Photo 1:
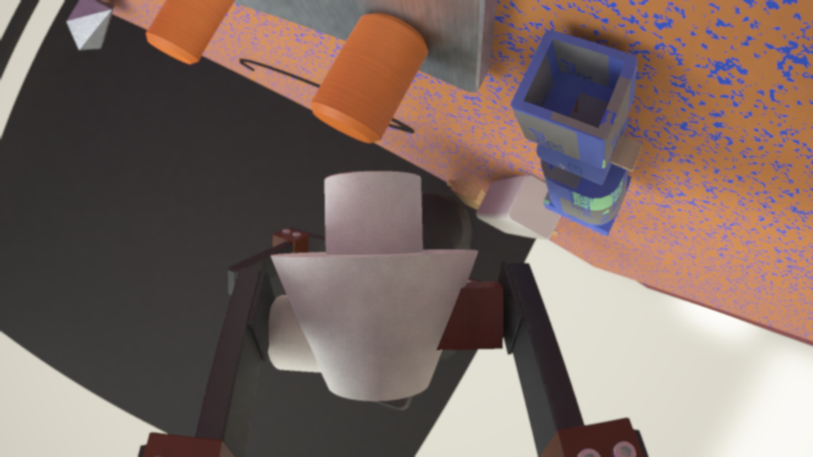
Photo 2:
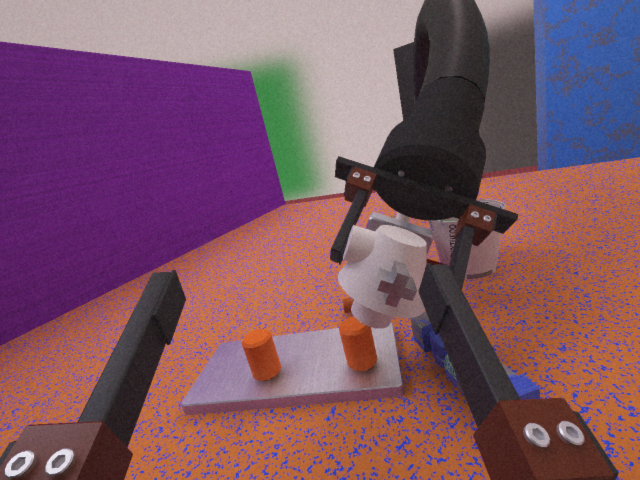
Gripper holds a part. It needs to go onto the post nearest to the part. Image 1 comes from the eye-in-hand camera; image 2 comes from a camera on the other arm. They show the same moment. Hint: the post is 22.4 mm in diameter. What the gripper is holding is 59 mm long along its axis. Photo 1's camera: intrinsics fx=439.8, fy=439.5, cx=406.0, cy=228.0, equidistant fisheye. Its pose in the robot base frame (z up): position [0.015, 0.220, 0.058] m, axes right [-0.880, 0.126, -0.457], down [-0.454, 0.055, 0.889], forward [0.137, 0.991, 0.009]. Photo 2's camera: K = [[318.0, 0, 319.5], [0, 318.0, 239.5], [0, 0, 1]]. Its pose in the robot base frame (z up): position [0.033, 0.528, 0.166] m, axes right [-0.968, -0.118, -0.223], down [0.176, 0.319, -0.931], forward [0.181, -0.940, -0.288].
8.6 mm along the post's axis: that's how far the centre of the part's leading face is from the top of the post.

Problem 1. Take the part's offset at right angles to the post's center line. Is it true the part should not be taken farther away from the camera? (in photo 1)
Yes
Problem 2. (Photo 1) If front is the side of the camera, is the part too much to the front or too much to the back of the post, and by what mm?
Too much to the back, 2 mm.
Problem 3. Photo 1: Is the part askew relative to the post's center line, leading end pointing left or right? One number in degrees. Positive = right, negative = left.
-28
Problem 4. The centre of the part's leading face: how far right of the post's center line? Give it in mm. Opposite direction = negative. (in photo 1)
14
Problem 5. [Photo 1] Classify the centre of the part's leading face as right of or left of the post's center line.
Right
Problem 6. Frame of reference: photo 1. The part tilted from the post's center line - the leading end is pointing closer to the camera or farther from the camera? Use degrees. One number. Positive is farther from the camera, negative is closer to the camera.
8
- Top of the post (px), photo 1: (342, 127)
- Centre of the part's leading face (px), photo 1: (372, 178)
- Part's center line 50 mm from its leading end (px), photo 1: (377, 353)
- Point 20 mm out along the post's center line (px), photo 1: (309, 191)
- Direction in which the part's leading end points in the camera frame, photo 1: [-0.02, -1.00, 0.03]
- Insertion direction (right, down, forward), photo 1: [0.46, -0.89, -0.01]
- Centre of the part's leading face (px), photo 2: (370, 315)
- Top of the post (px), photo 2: (353, 323)
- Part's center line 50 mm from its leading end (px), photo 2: (397, 248)
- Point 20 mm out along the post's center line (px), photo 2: (348, 298)
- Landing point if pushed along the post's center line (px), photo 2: (372, 326)
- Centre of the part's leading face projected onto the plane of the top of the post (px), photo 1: (386, 152)
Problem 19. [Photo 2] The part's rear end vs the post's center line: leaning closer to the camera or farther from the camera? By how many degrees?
Closer, 5°
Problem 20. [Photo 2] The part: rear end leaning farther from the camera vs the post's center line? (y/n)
No
